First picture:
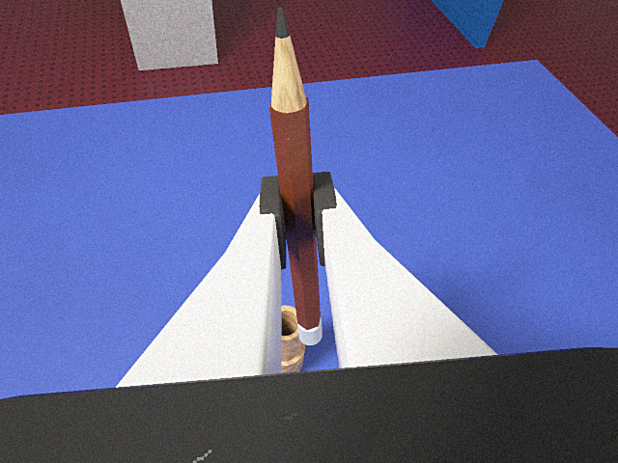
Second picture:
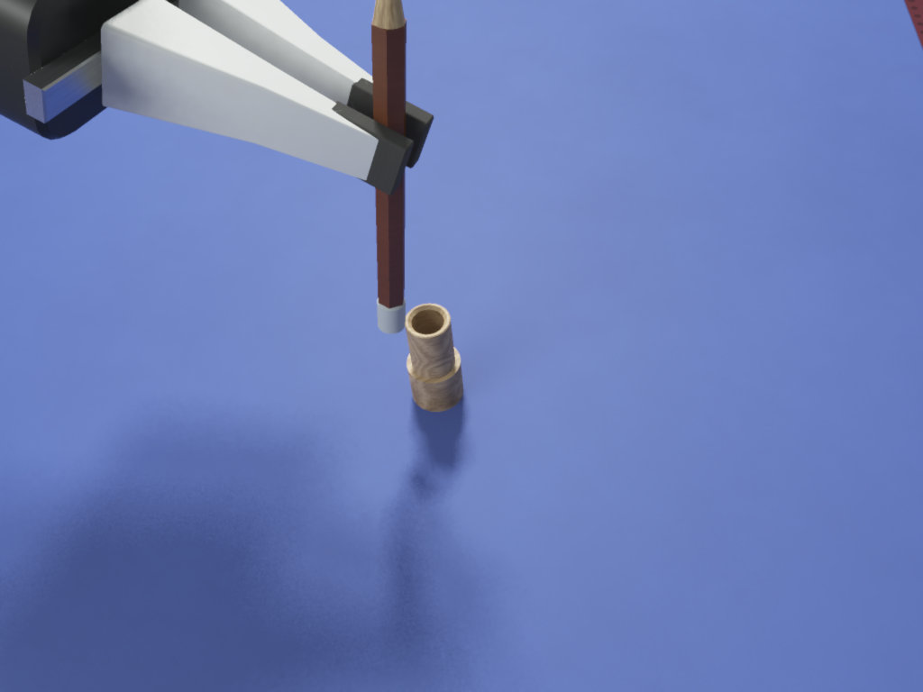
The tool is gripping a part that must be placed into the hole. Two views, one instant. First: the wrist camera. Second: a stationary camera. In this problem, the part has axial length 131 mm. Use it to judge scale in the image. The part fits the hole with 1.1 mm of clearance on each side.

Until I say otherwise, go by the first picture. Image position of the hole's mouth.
(285, 321)
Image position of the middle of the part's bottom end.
(310, 336)
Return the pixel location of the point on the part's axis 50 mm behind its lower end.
(303, 262)
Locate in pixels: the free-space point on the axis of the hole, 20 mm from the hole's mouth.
(286, 299)
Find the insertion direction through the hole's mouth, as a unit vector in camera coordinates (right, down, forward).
[-0.07, 0.61, 0.79]
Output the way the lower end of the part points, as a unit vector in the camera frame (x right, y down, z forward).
[0.05, 0.67, 0.74]
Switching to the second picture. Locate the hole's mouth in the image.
(427, 319)
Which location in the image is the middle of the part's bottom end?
(391, 326)
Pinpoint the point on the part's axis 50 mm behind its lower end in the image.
(390, 211)
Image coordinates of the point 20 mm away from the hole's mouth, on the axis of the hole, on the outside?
(421, 281)
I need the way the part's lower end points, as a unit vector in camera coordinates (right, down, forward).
[-0.05, 0.69, 0.72]
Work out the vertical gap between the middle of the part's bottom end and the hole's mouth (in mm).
5 mm
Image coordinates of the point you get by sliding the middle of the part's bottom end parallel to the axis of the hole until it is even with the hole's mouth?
(393, 334)
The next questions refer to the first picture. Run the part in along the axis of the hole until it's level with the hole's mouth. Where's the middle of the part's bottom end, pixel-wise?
(309, 340)
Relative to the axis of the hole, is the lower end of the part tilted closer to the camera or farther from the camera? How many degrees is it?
closer, 4°
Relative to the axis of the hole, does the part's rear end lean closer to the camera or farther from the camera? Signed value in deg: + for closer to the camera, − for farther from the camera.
-4
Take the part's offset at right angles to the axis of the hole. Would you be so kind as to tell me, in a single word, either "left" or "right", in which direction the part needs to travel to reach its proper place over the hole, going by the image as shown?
left
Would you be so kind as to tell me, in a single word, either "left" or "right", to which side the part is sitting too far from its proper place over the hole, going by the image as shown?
right
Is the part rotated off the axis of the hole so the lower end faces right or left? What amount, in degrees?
right, 7°
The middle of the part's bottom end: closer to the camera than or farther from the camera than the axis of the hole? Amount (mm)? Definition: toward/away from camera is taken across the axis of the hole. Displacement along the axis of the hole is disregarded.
closer, 7 mm
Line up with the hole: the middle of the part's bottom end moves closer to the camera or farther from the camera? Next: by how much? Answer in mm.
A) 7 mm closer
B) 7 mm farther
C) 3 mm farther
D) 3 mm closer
B
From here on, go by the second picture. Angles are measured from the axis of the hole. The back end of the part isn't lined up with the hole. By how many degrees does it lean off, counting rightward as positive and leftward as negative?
+8°
